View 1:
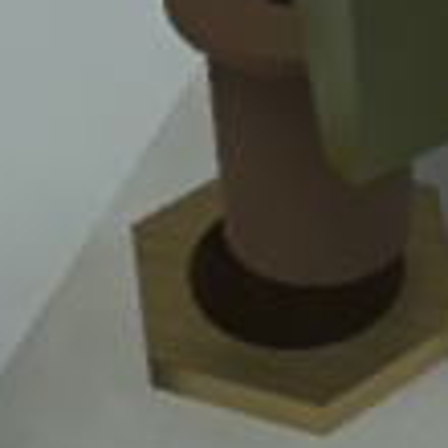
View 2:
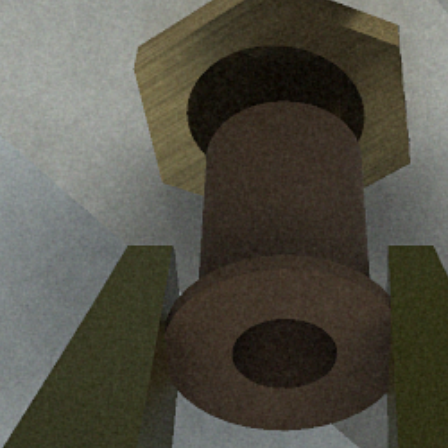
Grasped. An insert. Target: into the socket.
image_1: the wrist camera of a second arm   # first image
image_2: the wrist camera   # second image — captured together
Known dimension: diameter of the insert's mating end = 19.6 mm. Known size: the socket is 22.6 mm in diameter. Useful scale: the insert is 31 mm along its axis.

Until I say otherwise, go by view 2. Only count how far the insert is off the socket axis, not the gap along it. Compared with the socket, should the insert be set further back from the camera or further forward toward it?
Further forward
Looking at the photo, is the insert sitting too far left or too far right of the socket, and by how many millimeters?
Too far right, 1.3 mm
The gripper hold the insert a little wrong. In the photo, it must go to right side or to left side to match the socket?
Left side
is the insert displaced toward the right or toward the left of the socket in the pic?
toward the right
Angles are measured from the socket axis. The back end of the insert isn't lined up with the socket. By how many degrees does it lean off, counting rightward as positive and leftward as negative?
+2°
